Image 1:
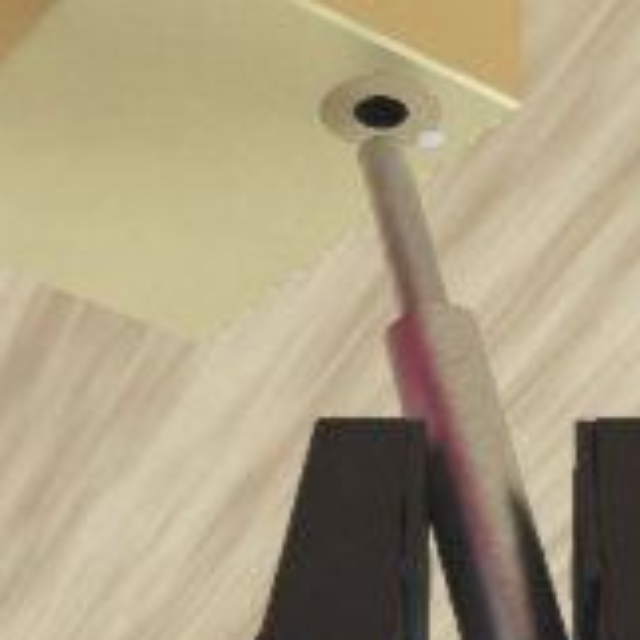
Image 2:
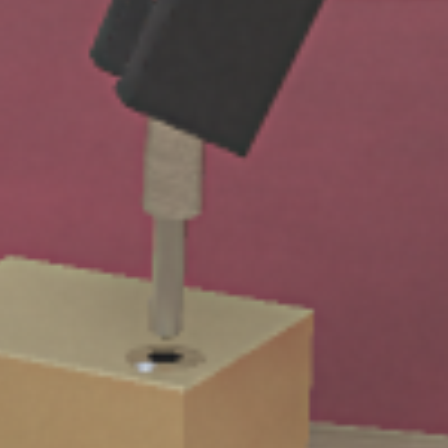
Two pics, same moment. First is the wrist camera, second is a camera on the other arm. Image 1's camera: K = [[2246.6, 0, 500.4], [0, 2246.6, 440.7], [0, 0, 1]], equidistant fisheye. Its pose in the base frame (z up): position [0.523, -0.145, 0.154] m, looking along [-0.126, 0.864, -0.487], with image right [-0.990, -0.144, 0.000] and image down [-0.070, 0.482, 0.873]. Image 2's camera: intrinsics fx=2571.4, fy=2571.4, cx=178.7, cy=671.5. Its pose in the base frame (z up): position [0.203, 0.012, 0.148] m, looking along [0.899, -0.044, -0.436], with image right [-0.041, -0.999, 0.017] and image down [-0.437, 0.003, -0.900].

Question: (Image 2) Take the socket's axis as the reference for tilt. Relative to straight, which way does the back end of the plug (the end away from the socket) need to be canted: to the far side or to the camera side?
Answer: Far side
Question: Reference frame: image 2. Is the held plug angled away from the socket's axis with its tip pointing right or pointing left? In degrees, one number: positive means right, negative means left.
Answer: -2
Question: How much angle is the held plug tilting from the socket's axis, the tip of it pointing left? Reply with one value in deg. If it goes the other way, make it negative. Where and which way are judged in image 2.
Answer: 2
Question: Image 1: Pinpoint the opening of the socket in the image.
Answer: (380,112)
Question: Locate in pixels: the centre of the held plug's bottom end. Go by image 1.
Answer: (379,145)
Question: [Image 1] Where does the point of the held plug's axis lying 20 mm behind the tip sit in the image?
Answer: (436,353)
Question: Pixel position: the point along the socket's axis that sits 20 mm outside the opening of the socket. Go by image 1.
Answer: (373,320)
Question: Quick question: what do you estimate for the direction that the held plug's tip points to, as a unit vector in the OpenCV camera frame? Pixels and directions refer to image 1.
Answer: [-0.24, -0.85, 0.46]
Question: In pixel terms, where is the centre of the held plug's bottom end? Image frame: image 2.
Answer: (165,331)
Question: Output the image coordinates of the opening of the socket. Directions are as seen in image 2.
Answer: (164,357)
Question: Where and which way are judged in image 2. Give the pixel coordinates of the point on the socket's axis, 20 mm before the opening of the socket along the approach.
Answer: (167,202)
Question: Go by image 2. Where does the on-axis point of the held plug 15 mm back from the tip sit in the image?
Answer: (171,226)
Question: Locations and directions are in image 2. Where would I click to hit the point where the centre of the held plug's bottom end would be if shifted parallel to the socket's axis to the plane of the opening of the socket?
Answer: (165,357)
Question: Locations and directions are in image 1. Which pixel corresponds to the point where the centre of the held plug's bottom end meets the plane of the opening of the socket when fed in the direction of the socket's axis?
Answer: (380,112)
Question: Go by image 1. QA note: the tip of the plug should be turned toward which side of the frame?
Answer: Right
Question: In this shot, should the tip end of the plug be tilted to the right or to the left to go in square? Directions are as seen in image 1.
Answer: It should be tilted to the right.
